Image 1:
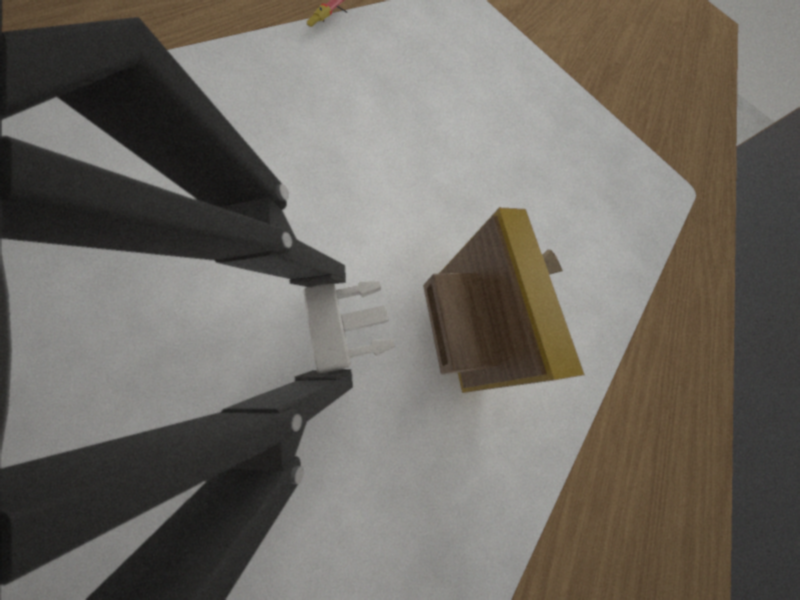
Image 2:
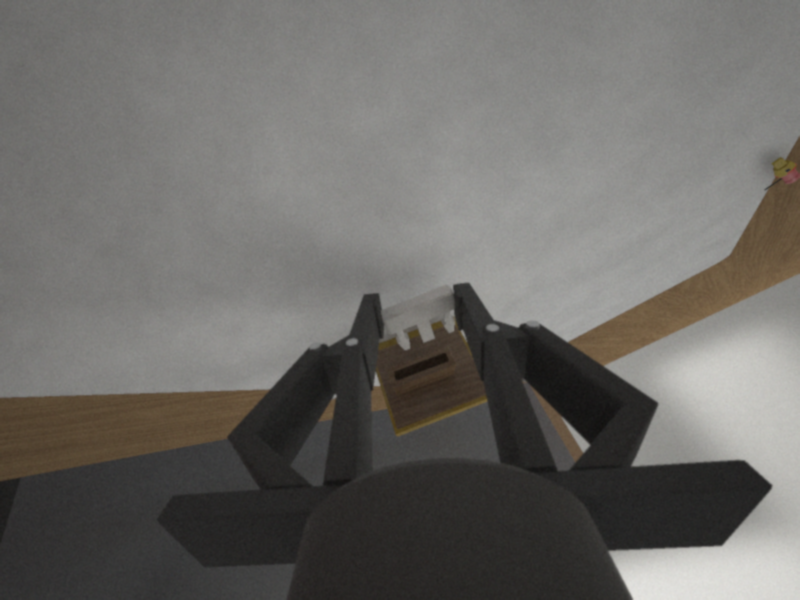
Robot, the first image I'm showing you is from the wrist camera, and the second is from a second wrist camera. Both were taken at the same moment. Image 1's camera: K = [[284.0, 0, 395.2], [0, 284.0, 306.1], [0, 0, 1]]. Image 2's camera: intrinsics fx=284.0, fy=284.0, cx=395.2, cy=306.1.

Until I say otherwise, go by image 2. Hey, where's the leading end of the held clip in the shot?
[428, 337]

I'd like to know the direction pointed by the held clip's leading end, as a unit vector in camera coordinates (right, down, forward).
[0.27, 0.62, 0.74]

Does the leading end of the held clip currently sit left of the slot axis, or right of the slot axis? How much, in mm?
right, 6.3 mm

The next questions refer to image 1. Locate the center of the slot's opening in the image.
[436, 323]

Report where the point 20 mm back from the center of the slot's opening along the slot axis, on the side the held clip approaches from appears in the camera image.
[395, 327]

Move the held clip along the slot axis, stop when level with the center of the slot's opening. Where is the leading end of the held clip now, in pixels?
[425, 311]

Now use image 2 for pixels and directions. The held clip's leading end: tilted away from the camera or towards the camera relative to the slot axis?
towards

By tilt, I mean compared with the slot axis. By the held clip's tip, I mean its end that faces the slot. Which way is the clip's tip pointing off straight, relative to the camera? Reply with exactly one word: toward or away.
toward

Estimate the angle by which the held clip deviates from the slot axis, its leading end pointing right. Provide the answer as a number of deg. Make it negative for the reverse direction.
8.4

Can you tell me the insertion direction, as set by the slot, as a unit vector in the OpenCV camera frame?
[0.12, 0.49, 0.87]

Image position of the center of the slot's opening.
[421, 366]

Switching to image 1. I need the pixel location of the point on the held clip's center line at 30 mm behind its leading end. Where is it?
[324, 327]

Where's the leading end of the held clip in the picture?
[387, 313]

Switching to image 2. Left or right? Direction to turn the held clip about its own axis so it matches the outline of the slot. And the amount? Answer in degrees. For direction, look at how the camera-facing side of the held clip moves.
right, 1.6 degrees

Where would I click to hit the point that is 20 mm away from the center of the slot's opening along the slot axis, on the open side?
[419, 356]

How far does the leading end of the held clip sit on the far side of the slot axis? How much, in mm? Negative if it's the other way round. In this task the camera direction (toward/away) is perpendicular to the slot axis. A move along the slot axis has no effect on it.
11.9

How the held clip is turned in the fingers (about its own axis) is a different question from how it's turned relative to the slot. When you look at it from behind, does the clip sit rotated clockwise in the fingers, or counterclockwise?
counterclockwise

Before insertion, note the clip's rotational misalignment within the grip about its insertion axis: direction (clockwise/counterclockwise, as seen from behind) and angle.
Counterclockwise, 13.3°

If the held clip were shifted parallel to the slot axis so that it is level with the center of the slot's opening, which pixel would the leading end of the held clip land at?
[428, 348]

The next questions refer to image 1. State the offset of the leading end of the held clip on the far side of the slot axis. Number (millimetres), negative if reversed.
11.9

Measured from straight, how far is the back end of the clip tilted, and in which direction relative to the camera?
10.6°, away from the camera
